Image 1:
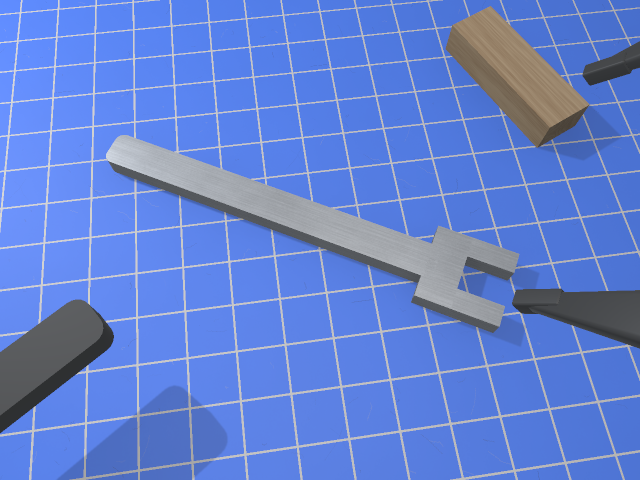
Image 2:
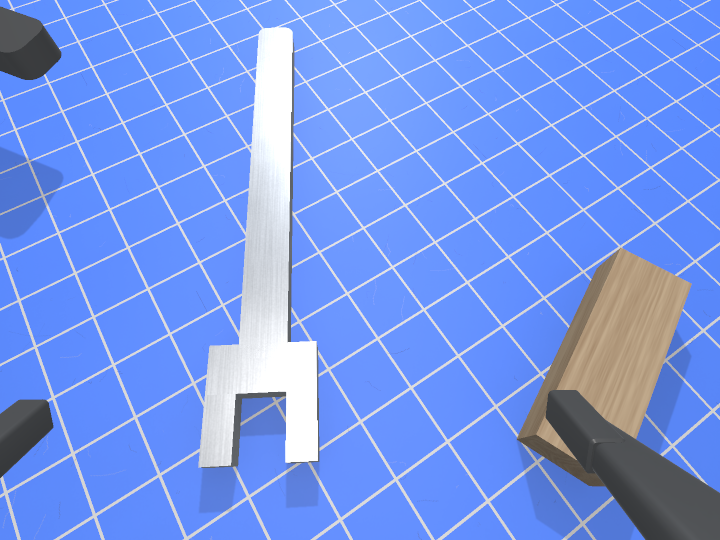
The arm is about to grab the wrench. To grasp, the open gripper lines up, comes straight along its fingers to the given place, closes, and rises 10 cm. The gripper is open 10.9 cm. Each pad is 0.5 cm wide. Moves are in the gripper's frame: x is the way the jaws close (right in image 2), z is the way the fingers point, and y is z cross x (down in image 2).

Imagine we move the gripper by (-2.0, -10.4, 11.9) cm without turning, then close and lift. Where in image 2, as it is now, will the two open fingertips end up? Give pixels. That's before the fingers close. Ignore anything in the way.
(141, 30) and (404, 32)

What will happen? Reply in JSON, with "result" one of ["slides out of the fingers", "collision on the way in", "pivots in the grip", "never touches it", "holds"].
{"result": "never touches it"}

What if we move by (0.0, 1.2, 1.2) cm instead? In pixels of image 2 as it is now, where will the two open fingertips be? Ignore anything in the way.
(90, 430) and (521, 422)

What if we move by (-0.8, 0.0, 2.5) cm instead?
(83, 361) and (479, 355)

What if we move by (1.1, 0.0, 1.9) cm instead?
(140, 371) and (554, 365)

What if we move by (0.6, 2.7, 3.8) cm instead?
(162, 419) and (504, 413)
